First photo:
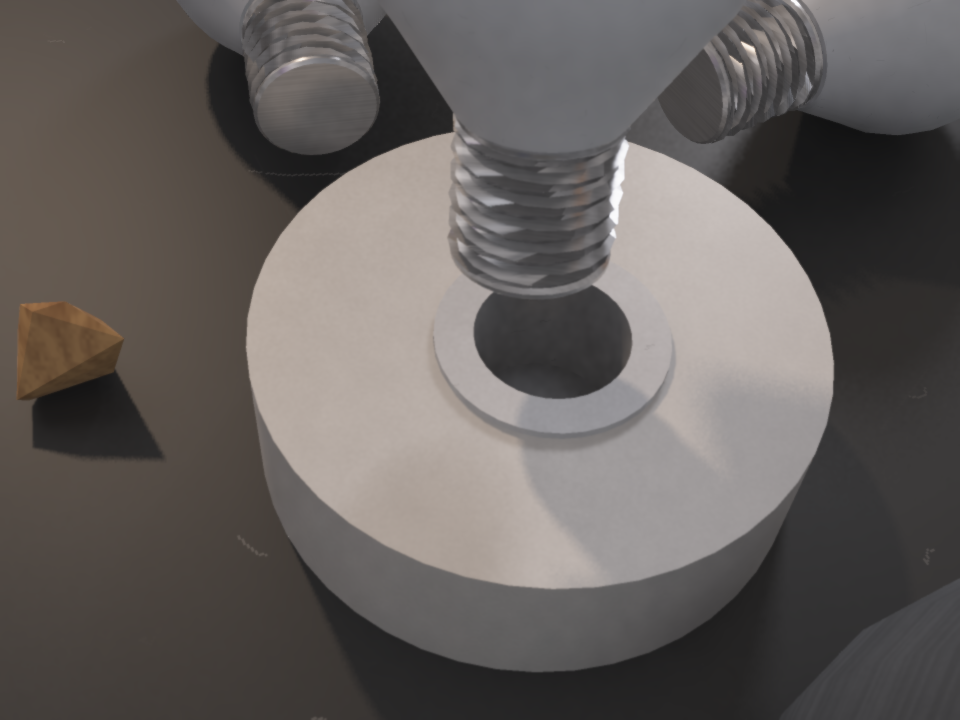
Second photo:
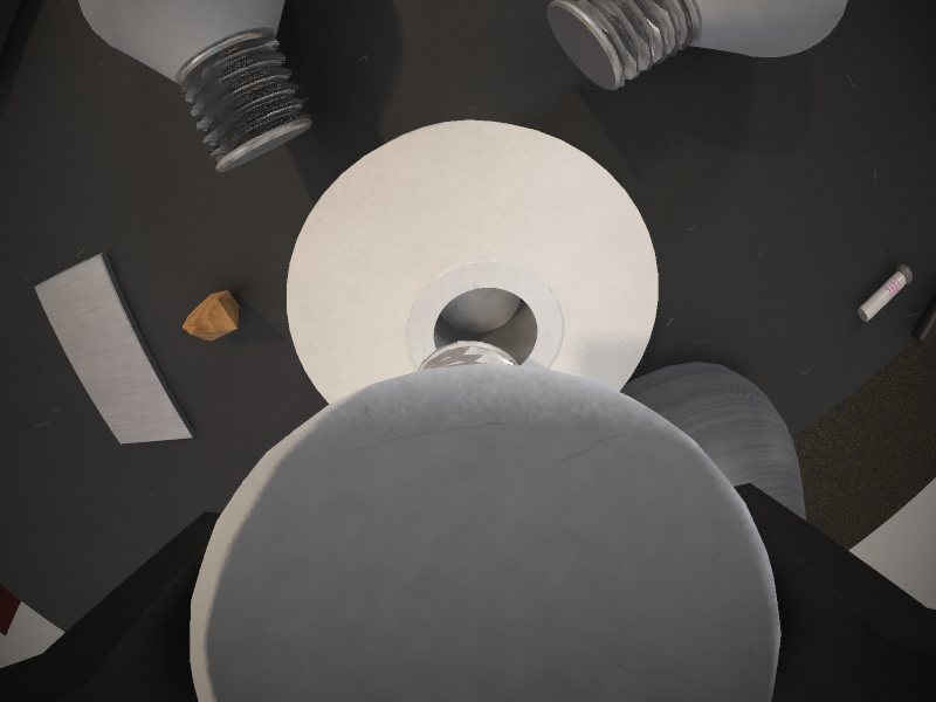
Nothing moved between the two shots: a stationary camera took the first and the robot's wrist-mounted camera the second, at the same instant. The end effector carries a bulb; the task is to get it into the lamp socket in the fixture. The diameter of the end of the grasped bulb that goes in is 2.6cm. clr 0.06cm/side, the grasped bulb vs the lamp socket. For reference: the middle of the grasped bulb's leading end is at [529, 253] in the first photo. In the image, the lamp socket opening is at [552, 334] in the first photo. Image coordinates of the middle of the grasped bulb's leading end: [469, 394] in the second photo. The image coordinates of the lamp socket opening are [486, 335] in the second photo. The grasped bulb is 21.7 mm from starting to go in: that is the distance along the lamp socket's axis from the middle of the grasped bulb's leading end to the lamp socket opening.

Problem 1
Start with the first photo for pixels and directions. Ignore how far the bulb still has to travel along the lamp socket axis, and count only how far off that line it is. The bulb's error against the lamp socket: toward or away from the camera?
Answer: Toward

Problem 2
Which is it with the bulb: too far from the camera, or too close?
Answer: Too close to the camera, 2 mm.

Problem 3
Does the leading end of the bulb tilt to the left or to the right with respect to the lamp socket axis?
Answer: Right

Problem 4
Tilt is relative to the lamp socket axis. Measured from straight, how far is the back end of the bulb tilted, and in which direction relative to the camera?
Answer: 12°, away from the camera

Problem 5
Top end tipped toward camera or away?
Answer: away
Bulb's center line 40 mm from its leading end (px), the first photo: [550, 12]
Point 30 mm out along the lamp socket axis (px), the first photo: [571, 210]
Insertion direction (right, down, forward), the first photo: [-0.05, 0.61, 0.79]
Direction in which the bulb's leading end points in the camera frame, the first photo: [-0.04, 0.76, 0.65]
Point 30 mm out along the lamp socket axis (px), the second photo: [499, 409]
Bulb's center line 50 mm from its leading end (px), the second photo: [480, 573]
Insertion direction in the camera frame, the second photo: [-0.06, -0.52, 0.85]
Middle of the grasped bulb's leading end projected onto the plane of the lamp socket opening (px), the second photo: [464, 343]
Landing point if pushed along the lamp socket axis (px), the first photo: [519, 339]

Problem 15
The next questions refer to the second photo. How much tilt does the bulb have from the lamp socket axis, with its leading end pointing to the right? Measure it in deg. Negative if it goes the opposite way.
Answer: 0
